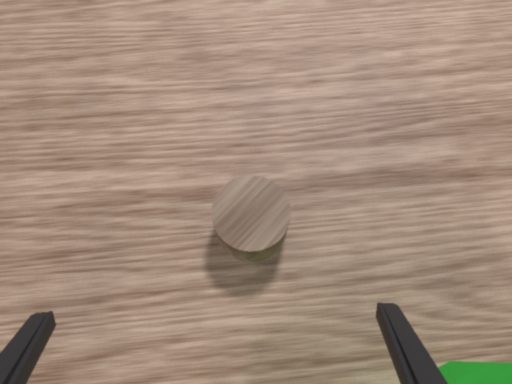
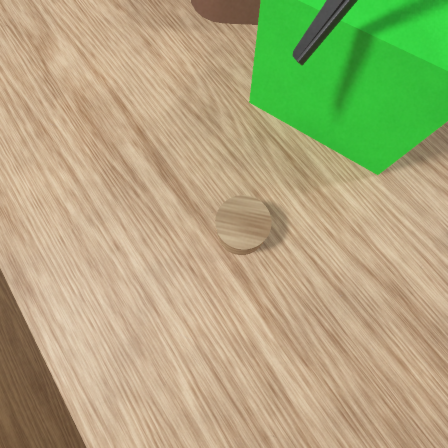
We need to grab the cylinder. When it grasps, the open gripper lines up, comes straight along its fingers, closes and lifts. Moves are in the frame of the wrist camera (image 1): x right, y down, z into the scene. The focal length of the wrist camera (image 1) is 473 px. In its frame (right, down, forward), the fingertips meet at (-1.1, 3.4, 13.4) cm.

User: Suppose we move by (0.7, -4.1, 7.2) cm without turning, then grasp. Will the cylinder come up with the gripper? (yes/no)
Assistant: no
